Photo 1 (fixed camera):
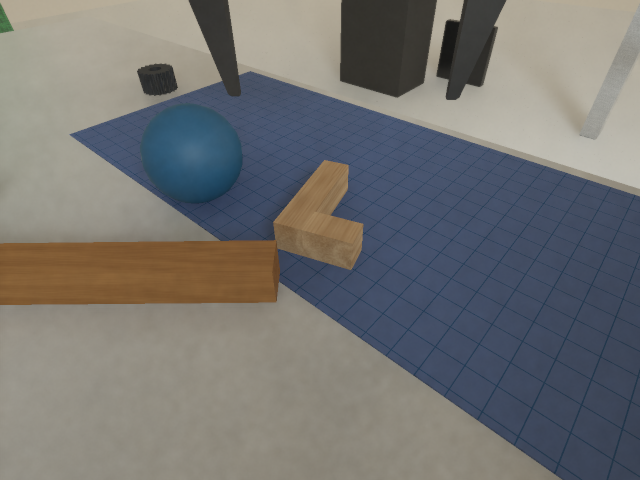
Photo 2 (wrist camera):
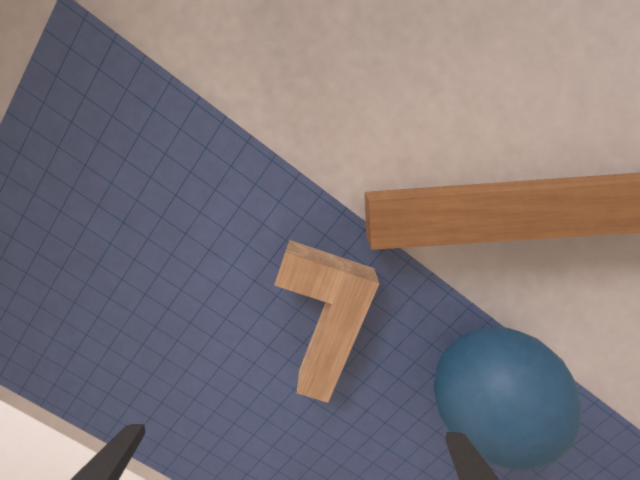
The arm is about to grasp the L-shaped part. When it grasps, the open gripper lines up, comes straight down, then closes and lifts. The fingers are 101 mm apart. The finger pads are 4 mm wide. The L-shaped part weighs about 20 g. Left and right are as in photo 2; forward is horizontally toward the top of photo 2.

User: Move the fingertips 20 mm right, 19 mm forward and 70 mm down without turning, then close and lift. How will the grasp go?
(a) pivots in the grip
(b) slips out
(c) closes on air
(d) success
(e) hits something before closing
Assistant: d
